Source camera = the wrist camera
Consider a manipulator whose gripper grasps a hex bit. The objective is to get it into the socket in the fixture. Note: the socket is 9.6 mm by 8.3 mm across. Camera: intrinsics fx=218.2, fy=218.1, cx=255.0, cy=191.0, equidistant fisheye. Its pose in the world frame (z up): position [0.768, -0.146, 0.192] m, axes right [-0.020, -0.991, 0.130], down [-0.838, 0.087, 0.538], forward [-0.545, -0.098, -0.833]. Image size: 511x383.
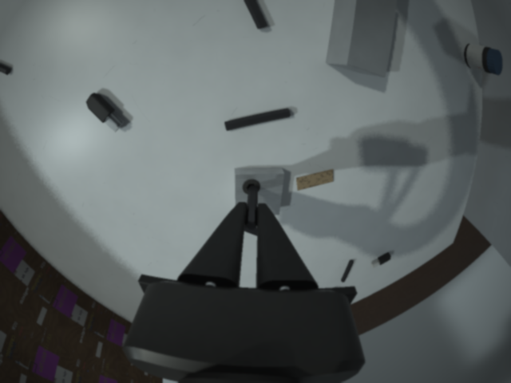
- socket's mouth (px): (251, 187)
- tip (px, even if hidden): (253, 188)
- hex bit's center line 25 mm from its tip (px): (252, 202)
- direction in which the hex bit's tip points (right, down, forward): [0.02, -0.48, 0.88]
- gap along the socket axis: 0.7 mm
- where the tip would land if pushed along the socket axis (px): (253, 188)
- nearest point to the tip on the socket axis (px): (251, 188)
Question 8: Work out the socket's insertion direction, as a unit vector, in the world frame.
[0.00, 0.00, -1.00]
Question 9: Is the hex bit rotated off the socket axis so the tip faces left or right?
right
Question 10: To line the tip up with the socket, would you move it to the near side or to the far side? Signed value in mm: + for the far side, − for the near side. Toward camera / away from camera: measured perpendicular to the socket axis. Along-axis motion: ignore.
-1.4
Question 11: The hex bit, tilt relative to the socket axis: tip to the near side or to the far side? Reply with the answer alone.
far side
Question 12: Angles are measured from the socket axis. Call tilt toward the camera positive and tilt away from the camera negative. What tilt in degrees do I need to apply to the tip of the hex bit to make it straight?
+6°
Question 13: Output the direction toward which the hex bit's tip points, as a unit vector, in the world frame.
[-0.08, -0.15, -0.99]
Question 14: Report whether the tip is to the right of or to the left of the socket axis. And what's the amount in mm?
1.3 mm right
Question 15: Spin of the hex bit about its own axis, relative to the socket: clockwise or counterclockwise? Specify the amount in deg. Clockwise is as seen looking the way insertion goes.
Hard to tell from this view: somewhere between 13° clockwise and 17° counterclockwise. A closer look or another angle would help.
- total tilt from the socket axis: 10°
